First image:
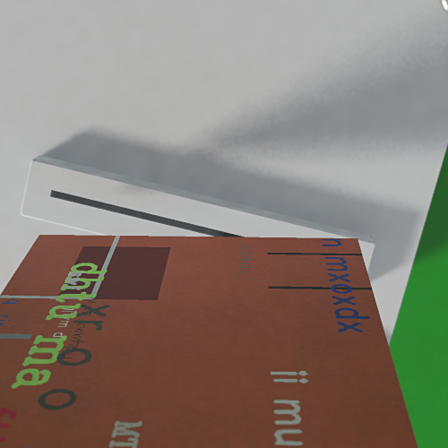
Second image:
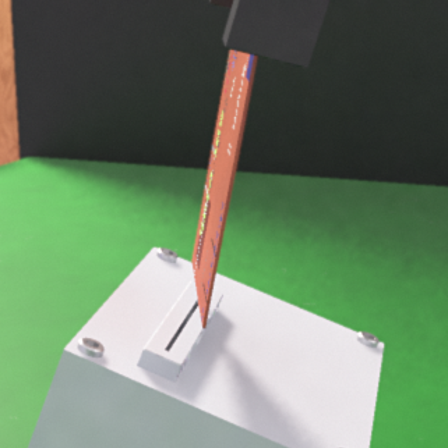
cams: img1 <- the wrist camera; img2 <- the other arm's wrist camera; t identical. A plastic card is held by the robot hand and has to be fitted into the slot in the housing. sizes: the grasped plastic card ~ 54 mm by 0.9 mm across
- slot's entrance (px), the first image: [198, 229]
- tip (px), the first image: [197, 238]
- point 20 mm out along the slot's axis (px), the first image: [194, 254]
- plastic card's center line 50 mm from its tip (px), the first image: [165, 417]
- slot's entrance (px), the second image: [187, 318]
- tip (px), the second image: [198, 292]
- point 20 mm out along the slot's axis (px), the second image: [214, 253]
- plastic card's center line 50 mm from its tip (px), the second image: [232, 105]
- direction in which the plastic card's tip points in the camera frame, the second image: [-0.11, 0.89, 0.45]
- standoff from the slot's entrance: 8.0 mm
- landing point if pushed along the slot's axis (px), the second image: [187, 318]
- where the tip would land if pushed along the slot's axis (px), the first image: [198, 229]
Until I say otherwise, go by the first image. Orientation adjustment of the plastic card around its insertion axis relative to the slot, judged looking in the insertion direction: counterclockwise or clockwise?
clockwise
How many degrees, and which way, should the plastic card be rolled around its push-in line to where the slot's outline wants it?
13.9° clockwise.
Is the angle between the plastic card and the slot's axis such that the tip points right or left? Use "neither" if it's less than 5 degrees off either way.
neither
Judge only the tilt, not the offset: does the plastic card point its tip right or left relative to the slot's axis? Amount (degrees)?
right, 2.3 degrees
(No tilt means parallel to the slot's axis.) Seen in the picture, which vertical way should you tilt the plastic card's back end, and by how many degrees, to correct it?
Up, 11.4°
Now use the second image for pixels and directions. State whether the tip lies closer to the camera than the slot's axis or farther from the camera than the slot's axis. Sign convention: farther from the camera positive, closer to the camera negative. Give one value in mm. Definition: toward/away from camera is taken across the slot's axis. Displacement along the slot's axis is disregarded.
0.0
